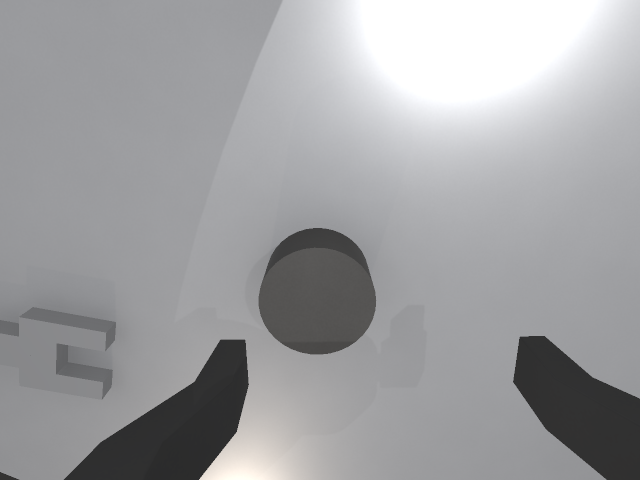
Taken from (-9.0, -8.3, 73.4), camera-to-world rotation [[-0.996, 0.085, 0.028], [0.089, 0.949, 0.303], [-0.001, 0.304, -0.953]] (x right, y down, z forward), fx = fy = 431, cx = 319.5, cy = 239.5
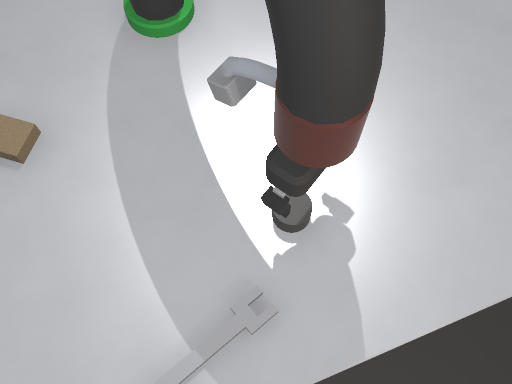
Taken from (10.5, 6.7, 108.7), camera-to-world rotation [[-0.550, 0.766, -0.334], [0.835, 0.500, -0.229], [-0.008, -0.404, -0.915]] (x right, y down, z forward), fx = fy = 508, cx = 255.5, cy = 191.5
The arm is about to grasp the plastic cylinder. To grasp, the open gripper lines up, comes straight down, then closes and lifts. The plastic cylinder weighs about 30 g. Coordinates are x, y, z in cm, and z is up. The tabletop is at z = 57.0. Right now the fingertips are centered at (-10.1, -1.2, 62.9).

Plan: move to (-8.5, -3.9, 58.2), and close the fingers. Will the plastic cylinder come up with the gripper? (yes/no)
no

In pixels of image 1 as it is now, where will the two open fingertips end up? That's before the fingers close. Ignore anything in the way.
(214, 229) and (420, 227)
